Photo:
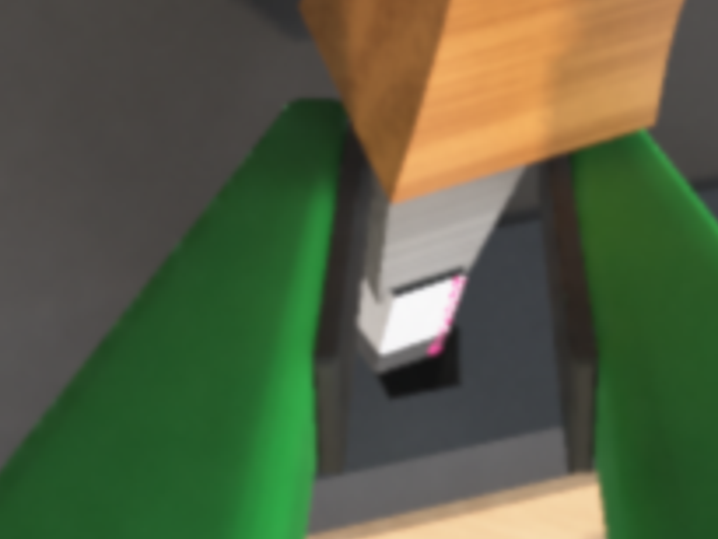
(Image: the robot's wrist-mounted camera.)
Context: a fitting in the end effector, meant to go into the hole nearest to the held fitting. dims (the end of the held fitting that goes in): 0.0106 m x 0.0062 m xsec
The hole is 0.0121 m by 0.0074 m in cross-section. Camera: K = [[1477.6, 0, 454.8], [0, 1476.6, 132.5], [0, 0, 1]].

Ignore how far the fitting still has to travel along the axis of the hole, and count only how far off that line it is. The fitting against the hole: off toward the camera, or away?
toward the camera
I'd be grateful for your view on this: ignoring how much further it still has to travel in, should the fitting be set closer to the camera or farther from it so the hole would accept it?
farther
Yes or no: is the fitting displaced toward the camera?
Yes
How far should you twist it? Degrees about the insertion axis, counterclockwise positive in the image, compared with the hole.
-8
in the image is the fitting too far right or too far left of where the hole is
too far left
